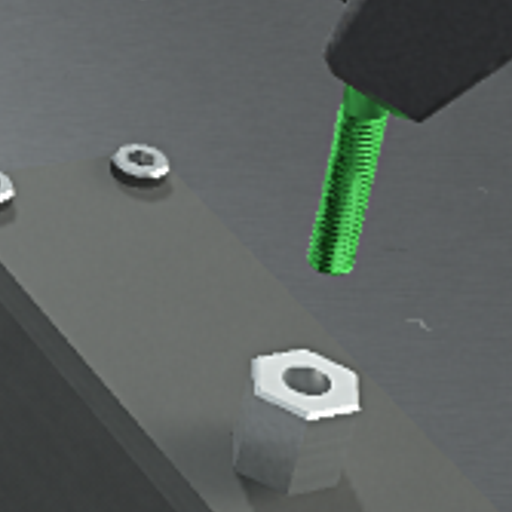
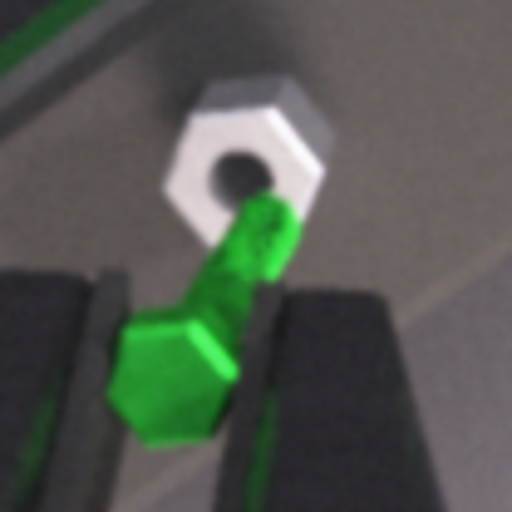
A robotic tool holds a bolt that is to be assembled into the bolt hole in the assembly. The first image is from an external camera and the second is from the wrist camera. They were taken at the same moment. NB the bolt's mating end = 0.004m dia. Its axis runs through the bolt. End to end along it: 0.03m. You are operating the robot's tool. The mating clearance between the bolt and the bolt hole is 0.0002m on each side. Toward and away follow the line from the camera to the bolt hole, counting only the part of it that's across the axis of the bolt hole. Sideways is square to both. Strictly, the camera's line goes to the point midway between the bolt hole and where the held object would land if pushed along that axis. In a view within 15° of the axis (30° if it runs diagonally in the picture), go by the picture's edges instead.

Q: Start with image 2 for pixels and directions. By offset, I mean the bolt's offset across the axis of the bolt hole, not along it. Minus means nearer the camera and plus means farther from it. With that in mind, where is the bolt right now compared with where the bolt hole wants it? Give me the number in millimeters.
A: -1.8 mm
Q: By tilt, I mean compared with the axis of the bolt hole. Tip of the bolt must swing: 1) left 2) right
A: 1
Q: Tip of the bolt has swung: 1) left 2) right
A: 2
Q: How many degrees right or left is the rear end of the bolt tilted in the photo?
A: 3° left.
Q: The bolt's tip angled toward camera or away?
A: away
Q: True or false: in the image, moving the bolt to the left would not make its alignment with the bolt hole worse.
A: True
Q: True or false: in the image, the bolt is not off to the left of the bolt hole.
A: True
